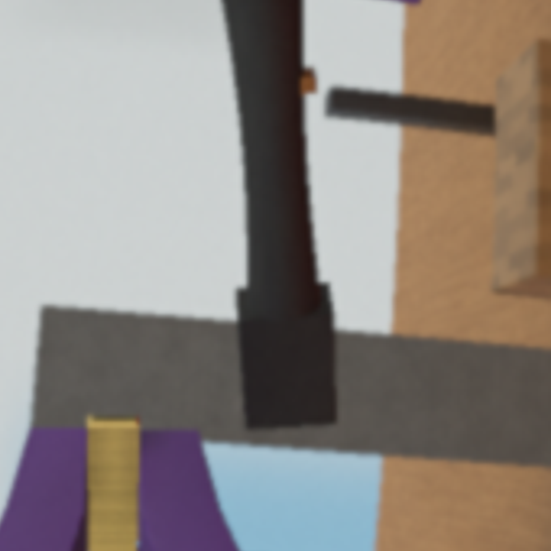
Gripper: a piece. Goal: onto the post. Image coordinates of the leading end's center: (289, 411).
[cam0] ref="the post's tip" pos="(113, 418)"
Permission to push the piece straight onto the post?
Not yet. Tilt the piece's back end 8 degrees right, pivoting on its leading end. Twist it 4 degrees counterclockwise, as seen from its back end. Shift the piece 25.2 mm left and 2.6 mm closer to the camera. Then slide it straight on.

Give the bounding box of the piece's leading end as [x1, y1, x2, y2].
[244, 390, 337, 432]

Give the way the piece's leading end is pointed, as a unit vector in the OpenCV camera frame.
[0.13, 0.81, 0.58]

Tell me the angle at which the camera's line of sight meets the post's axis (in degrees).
51

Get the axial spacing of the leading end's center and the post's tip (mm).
1.6

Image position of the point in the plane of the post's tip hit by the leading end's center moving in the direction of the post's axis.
(288, 419)

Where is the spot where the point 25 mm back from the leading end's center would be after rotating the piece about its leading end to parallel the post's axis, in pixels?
(308, 261)
